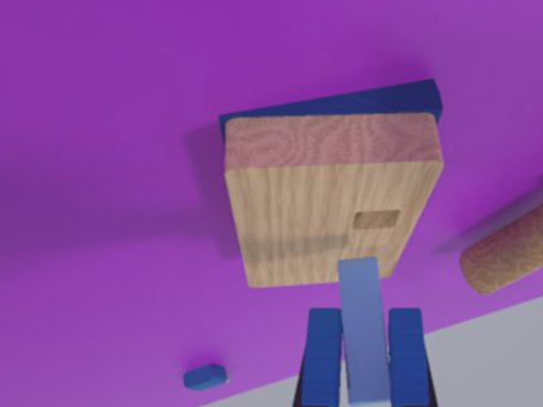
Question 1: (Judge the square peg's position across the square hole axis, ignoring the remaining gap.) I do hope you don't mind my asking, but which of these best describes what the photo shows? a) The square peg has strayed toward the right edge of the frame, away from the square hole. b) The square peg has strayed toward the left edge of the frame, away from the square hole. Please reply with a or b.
b
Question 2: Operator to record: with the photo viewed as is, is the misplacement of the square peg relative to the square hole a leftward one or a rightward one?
Leftward
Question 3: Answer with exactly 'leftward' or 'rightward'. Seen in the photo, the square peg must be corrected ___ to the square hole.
rightward
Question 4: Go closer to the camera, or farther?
Closer.
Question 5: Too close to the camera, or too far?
Too far.
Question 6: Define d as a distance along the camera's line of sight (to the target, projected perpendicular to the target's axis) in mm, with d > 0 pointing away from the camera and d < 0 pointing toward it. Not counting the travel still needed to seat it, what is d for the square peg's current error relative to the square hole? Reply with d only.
9.5
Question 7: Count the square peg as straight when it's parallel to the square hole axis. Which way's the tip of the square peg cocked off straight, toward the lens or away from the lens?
Toward
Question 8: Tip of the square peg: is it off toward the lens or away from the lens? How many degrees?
Toward the lens, 2°
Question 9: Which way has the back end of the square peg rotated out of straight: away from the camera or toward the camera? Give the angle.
Away from the camera, 2°
